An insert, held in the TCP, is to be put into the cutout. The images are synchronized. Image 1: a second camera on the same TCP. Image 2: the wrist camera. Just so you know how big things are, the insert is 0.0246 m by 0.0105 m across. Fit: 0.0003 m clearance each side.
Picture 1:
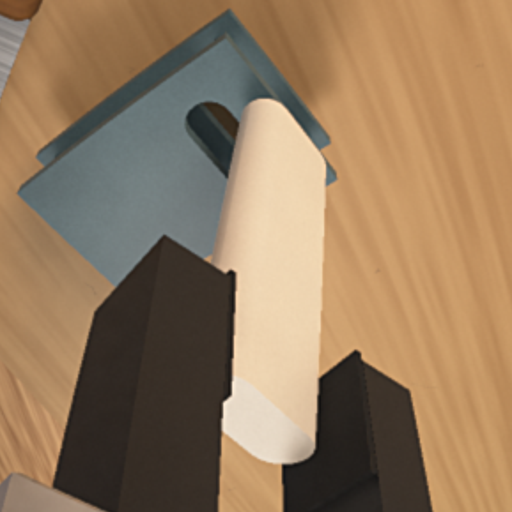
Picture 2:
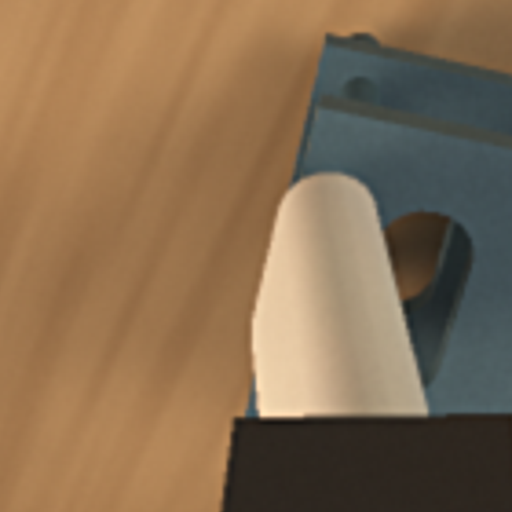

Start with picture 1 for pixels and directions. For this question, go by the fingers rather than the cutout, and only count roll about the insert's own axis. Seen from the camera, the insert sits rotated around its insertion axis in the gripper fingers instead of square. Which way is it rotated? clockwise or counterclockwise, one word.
clockwise
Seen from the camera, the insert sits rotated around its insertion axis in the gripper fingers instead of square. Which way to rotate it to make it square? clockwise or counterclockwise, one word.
counterclockwise
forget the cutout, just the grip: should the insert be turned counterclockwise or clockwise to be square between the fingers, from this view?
counterclockwise
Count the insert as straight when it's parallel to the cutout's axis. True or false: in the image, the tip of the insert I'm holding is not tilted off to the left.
True
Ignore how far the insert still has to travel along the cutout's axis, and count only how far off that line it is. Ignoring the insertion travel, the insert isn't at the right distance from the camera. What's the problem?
It's too close to the camera.
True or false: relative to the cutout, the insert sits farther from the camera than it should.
False
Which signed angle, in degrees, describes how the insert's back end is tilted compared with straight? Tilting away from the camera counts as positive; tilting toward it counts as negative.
+5.1°
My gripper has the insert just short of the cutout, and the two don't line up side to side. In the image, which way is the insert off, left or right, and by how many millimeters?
Right, 12.2 mm
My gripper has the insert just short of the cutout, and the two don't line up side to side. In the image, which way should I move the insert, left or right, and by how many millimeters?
Left, 12.2 mm
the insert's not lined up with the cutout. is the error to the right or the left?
to the right
